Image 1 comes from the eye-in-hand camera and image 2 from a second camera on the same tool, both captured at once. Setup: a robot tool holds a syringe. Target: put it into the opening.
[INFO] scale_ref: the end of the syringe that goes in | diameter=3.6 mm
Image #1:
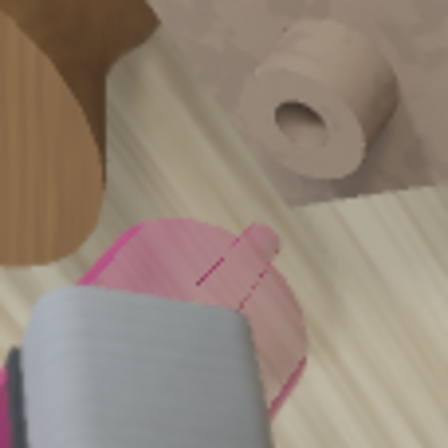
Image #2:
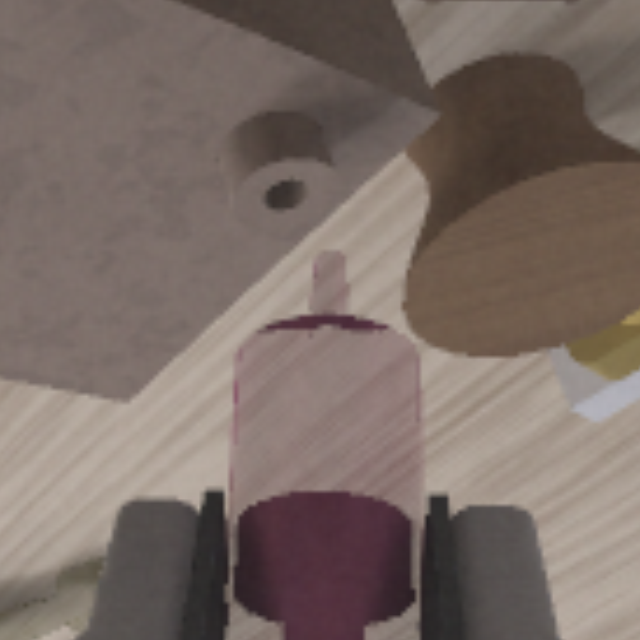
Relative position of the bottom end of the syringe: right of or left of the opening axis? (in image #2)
right

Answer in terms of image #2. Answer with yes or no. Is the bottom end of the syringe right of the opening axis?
yes

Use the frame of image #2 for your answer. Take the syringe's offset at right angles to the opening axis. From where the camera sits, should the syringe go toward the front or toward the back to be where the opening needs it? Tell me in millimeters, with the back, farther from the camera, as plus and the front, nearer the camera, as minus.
+1.9 mm

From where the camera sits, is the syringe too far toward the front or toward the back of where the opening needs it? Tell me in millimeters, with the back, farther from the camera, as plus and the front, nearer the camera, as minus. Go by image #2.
-1.9 mm

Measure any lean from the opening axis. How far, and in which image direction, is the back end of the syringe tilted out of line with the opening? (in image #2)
15° to the left

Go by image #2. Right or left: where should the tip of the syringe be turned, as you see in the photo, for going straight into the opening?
left

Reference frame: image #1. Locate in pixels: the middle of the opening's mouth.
(301, 125)

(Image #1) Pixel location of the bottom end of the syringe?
(263, 240)

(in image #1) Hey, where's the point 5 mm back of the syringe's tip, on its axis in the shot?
(237, 273)

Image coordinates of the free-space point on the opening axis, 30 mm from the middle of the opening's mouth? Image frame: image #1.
(106, 402)

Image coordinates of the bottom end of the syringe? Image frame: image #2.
(330, 258)

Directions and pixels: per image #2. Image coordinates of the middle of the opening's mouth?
(286, 195)

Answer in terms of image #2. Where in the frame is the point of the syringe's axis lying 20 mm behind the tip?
(326, 449)

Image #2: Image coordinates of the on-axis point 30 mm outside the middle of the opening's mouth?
(368, 459)

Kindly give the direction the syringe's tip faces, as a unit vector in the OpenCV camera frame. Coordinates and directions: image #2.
[0.03, -0.91, 0.41]

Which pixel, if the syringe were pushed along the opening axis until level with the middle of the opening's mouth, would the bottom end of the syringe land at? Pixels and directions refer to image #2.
(303, 176)

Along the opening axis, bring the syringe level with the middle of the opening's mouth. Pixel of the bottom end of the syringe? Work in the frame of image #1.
(322, 153)
